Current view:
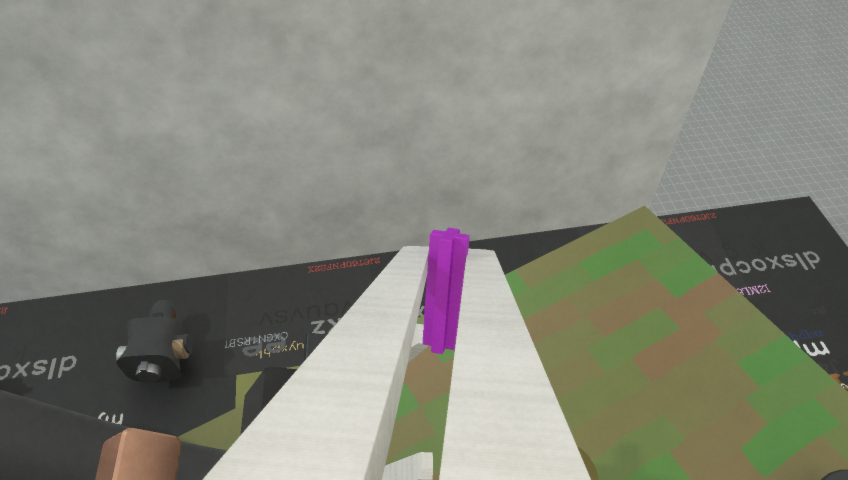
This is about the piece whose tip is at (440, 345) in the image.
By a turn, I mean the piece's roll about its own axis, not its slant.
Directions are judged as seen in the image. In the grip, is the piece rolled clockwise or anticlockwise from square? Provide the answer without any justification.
clockwise
